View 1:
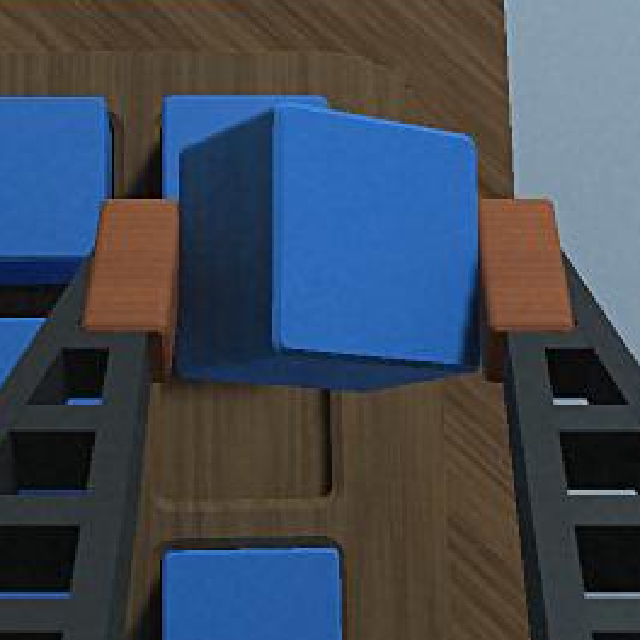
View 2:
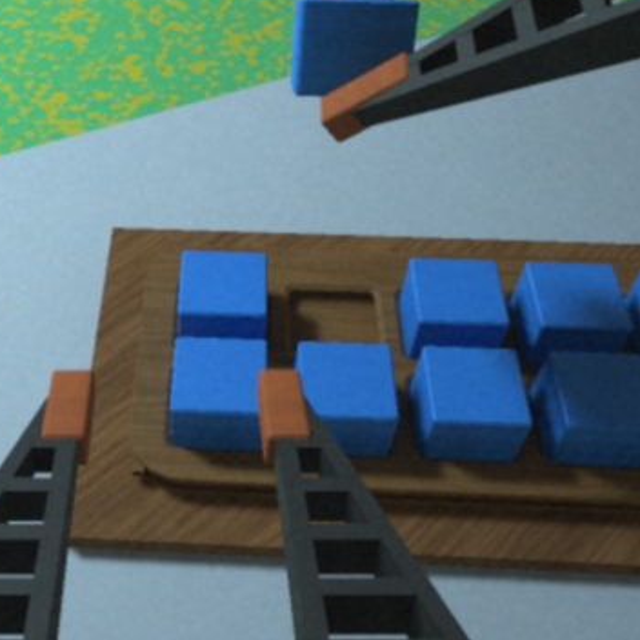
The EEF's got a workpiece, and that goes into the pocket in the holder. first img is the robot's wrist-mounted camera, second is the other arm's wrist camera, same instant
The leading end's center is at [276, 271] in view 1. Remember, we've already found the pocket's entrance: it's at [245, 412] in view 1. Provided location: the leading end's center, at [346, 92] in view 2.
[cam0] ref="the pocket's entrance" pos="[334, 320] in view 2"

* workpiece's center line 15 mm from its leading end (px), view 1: [352, 247]
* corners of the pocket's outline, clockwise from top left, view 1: [159, 328], [329, 326], [333, 497], [159, 501]
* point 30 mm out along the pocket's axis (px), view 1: [252, 388]
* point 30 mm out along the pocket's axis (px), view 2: [347, 249]
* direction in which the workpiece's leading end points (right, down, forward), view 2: [-0.02, 0.93, 0.38]
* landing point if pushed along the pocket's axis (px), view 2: [311, 317]
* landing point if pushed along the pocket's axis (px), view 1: [251, 367]
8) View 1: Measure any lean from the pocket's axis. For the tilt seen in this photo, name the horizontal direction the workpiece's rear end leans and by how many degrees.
Right, 29°
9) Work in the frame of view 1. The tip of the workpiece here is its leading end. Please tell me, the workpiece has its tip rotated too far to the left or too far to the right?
Too far to the left.
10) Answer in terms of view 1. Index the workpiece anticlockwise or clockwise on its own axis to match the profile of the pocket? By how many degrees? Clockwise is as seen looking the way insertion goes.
1° anticlockwise
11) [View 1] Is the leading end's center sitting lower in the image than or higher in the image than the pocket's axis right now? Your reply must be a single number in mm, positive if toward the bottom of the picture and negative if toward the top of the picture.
-7
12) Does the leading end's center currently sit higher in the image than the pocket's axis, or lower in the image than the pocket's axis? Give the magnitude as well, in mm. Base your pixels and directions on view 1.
7 mm higher
